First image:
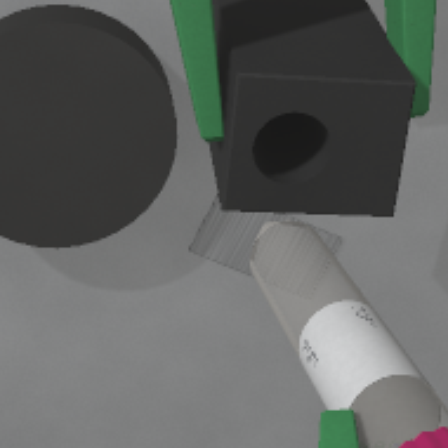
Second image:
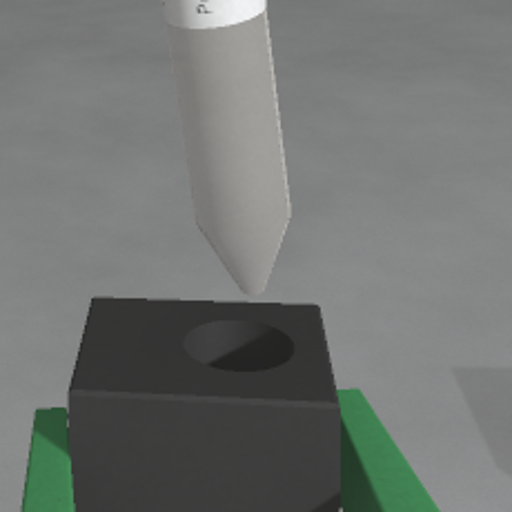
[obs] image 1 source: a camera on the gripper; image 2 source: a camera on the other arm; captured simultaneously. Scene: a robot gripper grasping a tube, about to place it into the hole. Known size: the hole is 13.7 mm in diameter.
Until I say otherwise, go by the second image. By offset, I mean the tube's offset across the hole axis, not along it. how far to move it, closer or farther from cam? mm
closer, 15.8 mm
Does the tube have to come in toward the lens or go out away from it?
in
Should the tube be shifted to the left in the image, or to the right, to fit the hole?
It should be shifted to the left.
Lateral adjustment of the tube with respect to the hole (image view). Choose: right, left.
Left
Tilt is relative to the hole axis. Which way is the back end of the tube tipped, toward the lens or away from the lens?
Toward the lens
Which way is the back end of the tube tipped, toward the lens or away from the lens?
Toward the lens
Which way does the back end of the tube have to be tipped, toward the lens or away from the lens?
Away from the lens
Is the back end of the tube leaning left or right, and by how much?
Left, 6°
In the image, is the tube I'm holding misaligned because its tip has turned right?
Yes
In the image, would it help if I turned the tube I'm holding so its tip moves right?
No
